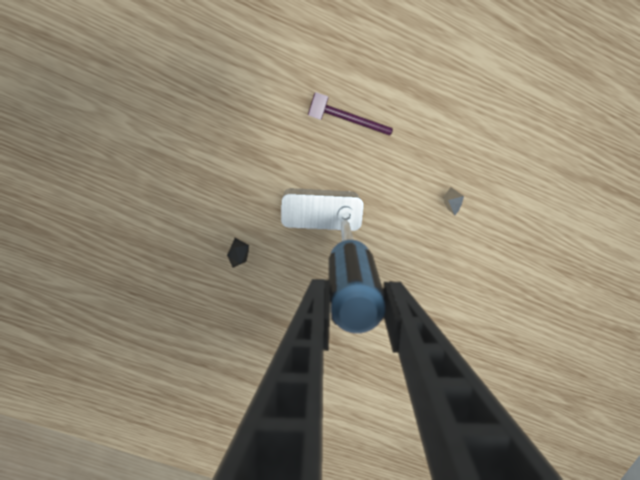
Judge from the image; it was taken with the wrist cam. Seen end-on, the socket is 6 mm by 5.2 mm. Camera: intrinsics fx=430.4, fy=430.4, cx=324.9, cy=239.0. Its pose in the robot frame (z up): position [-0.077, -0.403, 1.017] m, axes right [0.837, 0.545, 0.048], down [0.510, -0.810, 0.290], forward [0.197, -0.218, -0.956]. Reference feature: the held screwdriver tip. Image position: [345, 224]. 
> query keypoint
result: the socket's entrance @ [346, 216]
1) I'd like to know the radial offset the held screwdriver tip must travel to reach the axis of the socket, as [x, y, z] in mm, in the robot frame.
[2.2, 1.2, 0.0]
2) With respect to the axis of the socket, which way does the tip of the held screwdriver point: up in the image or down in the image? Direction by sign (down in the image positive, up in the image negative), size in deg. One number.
-1.4
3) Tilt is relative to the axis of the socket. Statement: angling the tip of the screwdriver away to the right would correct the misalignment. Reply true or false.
false
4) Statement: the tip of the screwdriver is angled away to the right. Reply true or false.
true
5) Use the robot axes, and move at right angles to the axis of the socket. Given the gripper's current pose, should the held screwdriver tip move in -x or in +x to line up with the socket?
+x
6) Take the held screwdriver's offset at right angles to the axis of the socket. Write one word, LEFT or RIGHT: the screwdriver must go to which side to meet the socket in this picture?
RIGHT
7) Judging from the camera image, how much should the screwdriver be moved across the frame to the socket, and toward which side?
2.5 mm toward the right
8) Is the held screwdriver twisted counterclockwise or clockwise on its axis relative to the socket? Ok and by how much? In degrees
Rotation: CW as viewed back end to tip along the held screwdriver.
Counterclockwise, 1.8°
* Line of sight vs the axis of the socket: 14.8°
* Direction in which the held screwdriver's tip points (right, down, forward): [0.00, -0.31, 0.95]
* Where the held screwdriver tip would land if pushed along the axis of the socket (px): [342, 215]
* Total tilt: 3.3°
